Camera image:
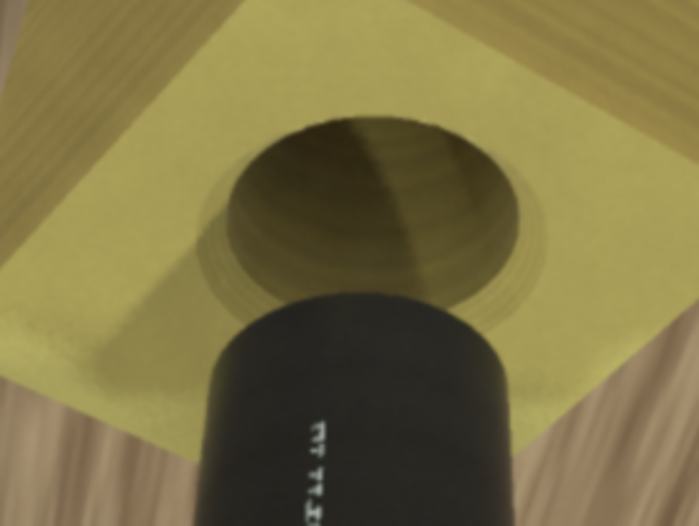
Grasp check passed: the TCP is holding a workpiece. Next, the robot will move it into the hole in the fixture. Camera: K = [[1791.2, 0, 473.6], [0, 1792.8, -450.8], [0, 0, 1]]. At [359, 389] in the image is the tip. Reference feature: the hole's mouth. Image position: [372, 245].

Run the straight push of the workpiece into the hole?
Yes. It's lined up and straight, so push it straight in.

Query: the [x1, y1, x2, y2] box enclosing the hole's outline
[223, 136, 521, 345]

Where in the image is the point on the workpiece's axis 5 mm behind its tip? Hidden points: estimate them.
[356, 465]

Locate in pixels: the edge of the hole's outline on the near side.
[376, 136]

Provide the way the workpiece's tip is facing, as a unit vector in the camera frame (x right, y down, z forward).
[-0.02, -0.47, 0.88]

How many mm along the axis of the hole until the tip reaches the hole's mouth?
11 mm

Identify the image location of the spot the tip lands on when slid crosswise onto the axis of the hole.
[367, 394]

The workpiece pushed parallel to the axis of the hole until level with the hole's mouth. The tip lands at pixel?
[364, 240]

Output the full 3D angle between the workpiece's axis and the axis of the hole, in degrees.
0

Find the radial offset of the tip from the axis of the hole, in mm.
1
